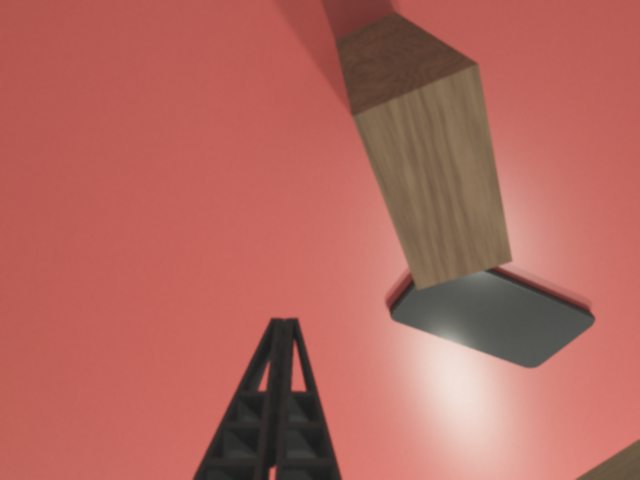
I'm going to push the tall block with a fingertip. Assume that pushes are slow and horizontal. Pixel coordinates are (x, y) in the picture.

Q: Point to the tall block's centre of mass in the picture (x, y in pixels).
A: (404, 126)

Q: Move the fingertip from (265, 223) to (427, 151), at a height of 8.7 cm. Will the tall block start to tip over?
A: Yes.
